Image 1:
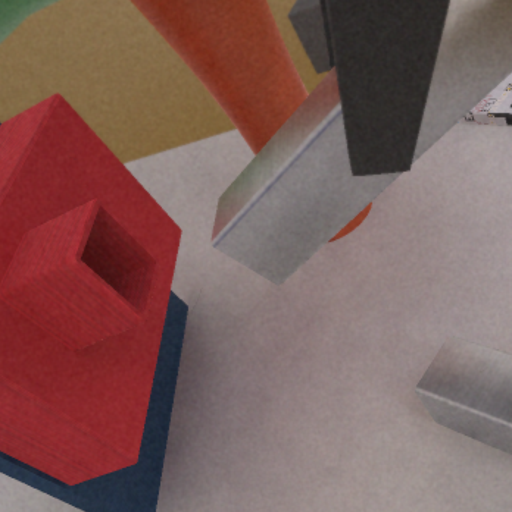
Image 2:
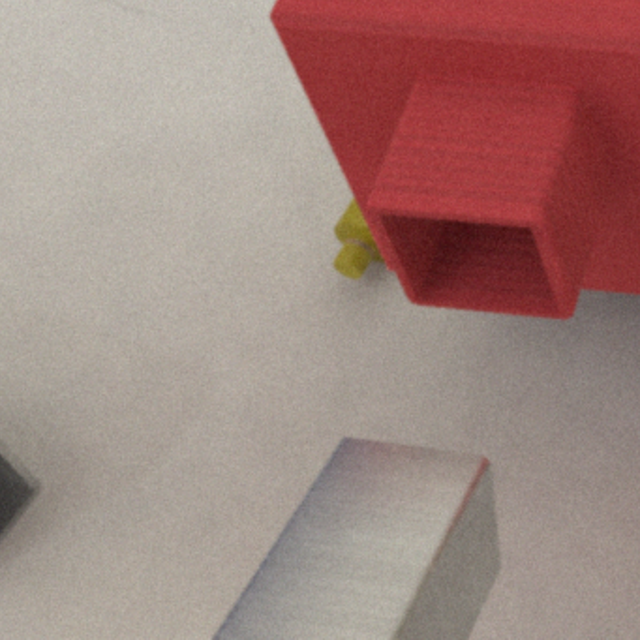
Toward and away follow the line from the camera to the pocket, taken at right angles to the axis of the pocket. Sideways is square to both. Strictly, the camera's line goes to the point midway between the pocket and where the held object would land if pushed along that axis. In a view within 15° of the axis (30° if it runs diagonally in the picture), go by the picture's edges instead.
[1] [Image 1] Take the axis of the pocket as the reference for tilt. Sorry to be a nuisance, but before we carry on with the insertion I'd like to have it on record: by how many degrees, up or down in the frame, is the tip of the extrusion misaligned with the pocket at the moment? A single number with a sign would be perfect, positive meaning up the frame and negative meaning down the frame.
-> -19°
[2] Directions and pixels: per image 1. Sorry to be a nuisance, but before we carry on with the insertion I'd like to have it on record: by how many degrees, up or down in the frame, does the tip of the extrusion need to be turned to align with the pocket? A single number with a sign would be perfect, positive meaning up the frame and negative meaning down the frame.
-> +19°
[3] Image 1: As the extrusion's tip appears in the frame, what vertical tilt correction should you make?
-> Tip tilted up
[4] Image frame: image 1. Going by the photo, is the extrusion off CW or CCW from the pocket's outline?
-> It's off 2° CW.
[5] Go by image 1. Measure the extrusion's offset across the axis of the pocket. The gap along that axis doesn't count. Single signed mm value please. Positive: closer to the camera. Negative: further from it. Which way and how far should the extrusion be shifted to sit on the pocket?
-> 5.0
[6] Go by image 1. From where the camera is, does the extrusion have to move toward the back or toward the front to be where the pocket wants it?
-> front
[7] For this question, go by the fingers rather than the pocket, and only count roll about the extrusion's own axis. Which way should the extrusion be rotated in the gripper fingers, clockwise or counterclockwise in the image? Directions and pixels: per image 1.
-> Counterclockwise
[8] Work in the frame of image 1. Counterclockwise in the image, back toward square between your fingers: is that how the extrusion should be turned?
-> Yes
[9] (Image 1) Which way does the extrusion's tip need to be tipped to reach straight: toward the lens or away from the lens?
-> Toward the lens, by 12°.
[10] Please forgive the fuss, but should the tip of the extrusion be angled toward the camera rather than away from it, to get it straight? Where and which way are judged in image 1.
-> Yes
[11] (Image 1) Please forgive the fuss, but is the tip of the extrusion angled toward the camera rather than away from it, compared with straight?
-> No
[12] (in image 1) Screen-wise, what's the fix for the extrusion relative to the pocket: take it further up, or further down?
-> Take it further up on the screen.
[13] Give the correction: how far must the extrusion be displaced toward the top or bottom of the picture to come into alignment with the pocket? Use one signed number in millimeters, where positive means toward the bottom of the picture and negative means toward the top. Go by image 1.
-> -8.0 mm
